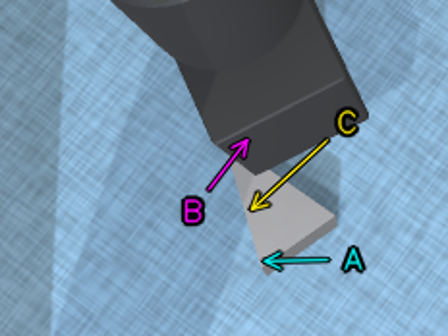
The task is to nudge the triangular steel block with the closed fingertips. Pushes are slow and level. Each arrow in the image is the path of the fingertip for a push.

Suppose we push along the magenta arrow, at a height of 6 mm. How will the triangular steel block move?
It slides, and turns clockwise by about 25° (seen from above).
